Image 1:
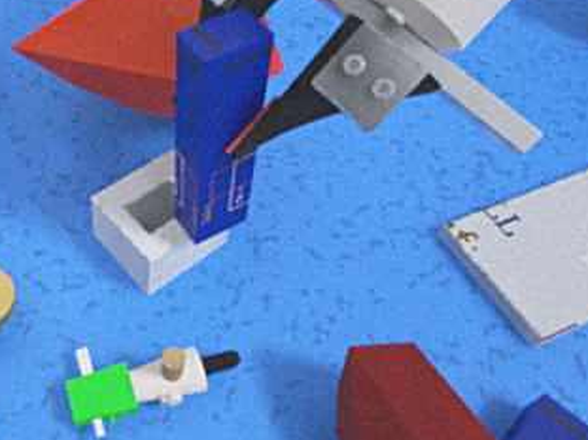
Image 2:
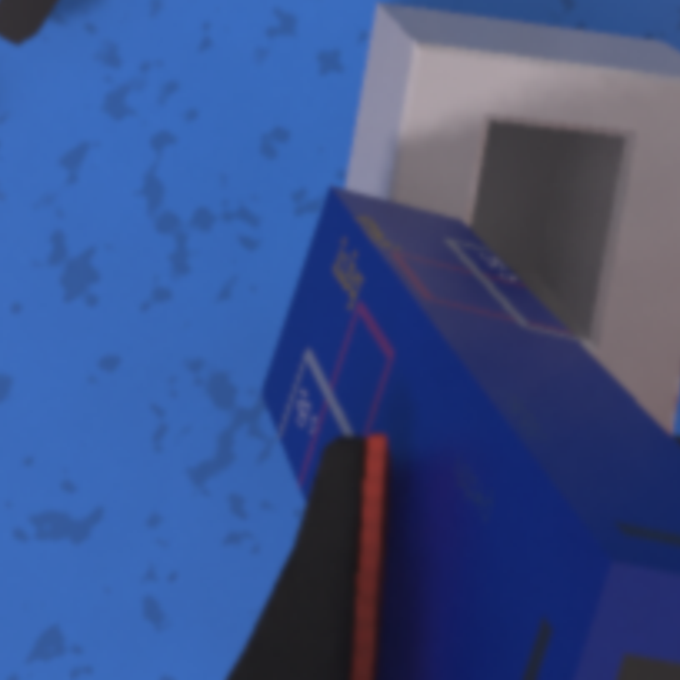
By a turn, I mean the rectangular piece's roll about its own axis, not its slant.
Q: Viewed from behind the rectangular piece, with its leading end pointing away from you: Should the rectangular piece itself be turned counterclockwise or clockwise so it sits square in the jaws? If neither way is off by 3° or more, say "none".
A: Counterclockwise

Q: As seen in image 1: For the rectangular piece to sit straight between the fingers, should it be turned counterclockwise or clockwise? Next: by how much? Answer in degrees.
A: 19° counterclockwise
